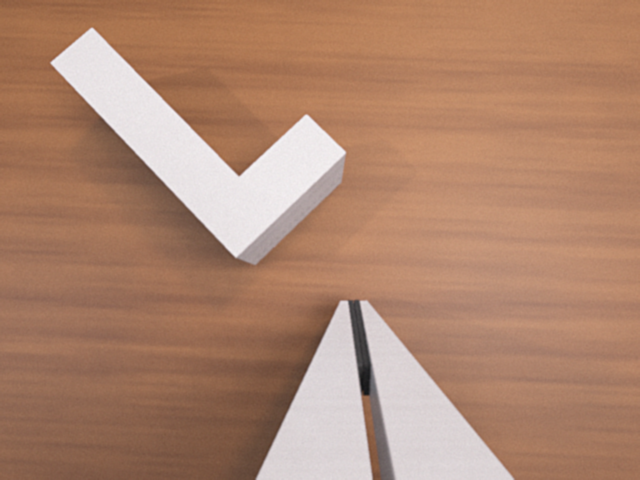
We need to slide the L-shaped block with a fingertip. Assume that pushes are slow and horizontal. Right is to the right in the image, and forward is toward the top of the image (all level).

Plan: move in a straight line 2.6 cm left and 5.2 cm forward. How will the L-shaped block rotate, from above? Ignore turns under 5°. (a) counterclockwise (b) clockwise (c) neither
a
